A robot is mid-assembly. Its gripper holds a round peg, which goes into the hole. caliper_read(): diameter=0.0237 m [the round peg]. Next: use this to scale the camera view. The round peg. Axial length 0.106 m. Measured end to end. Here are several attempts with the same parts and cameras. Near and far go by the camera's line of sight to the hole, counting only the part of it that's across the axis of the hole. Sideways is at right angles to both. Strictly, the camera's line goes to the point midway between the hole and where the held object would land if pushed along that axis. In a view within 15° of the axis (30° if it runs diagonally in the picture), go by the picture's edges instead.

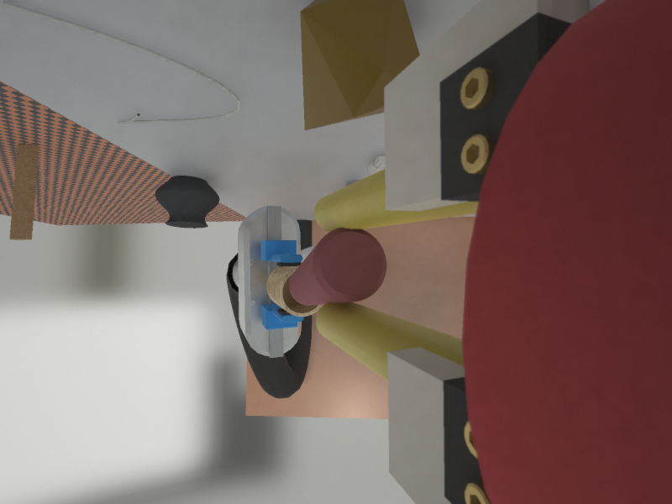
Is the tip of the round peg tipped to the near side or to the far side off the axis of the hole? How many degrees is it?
12° to the far side
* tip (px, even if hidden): x=308, y=285
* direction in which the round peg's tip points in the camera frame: [-0.21, 0.15, 0.97]

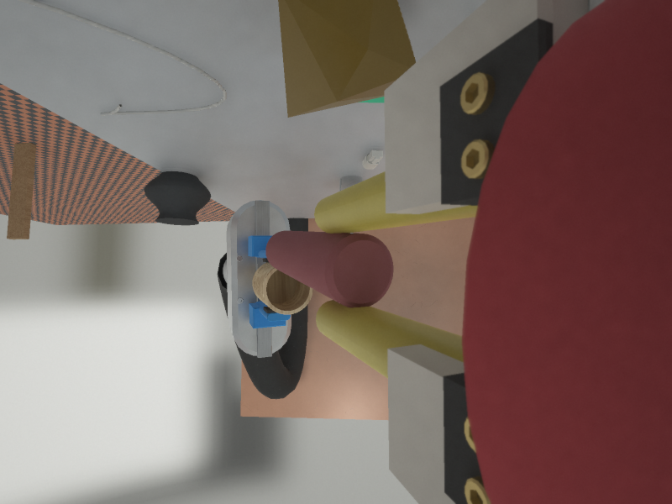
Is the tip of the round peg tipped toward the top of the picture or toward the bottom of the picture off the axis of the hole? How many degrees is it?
4° up
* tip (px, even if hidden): x=285, y=250
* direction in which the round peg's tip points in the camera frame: [-0.37, -0.07, 0.93]

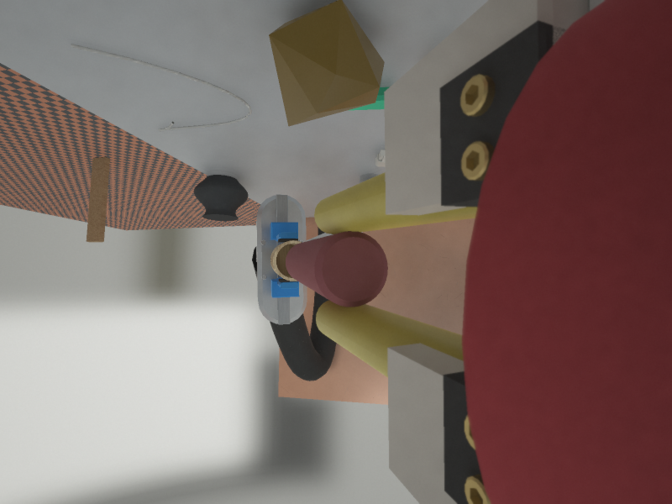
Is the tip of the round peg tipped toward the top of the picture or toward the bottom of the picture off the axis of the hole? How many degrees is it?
0°
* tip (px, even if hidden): x=305, y=262
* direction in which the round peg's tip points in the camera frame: [-0.23, 0.01, 0.97]

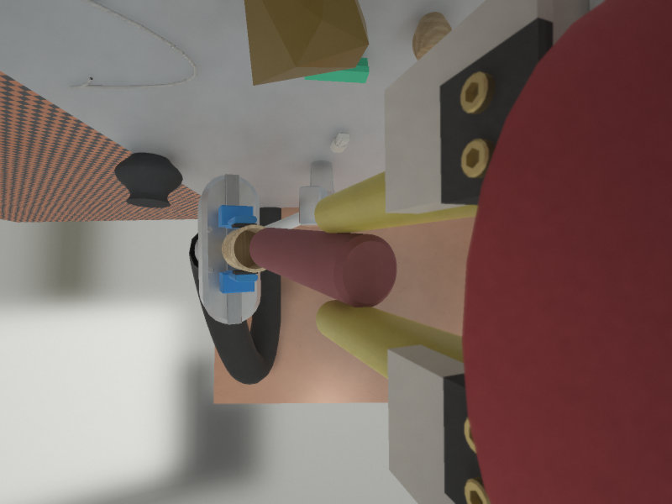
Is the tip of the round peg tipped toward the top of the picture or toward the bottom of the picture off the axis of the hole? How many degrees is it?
5° up
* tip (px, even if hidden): x=269, y=248
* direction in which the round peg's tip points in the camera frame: [-0.47, -0.08, 0.88]

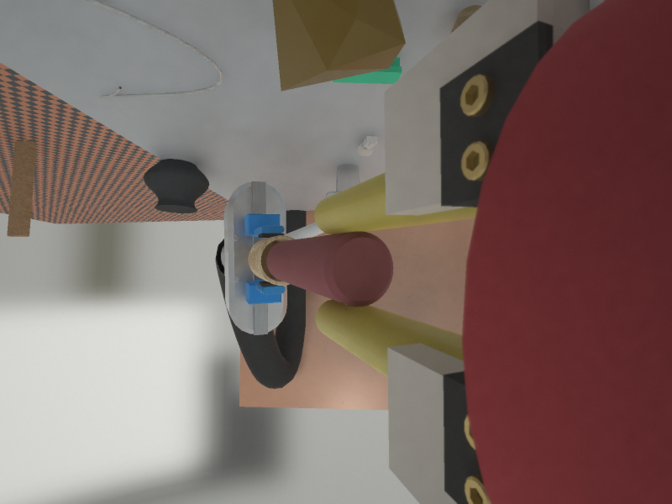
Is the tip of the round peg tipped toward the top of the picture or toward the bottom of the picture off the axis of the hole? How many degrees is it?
0°
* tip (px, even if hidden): x=286, y=260
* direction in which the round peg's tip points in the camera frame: [-0.36, 0.00, 0.93]

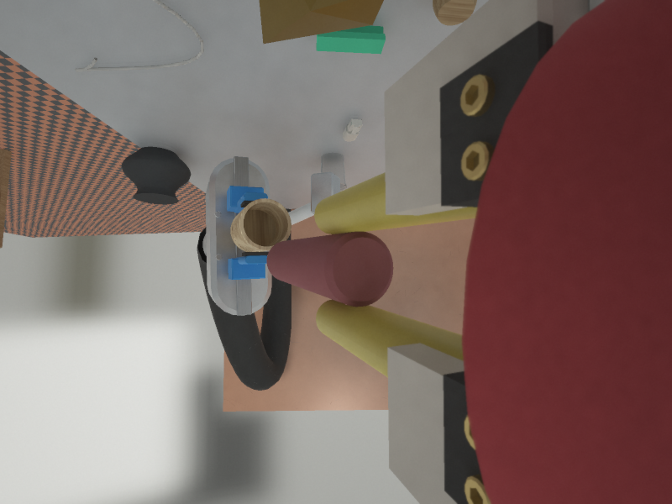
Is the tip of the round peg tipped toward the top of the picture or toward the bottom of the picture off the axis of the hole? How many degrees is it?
2° up
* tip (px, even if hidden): x=286, y=260
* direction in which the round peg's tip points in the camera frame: [-0.36, 0.00, 0.93]

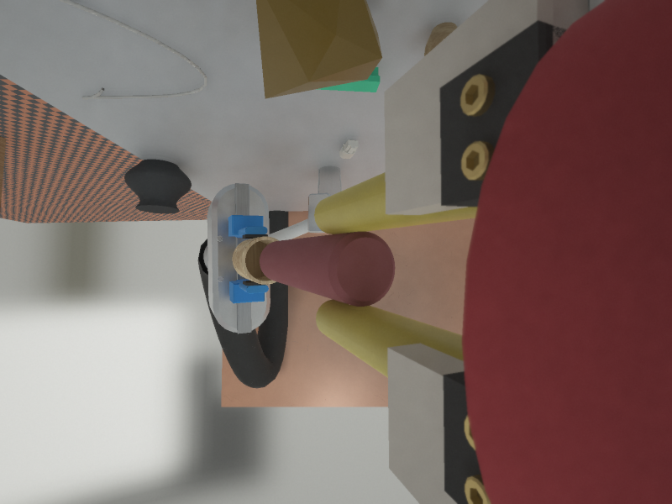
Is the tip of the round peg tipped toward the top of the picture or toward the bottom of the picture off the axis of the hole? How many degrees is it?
0°
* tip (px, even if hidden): x=279, y=261
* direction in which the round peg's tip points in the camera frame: [-0.41, 0.00, 0.91]

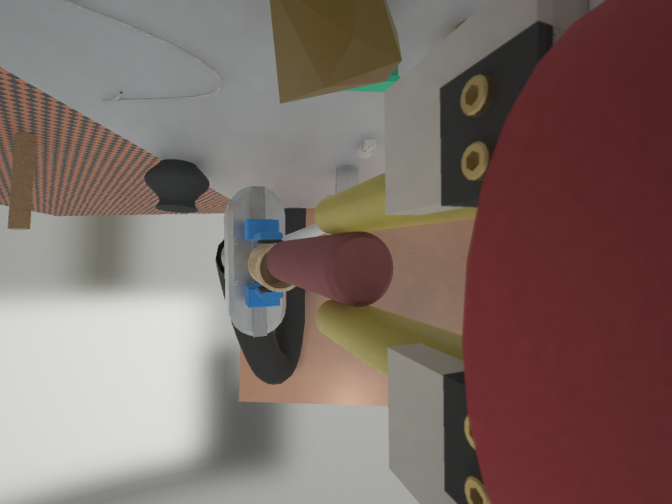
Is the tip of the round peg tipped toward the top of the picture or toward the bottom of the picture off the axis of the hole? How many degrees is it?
1° down
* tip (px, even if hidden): x=286, y=260
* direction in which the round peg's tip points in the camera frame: [-0.36, 0.00, 0.93]
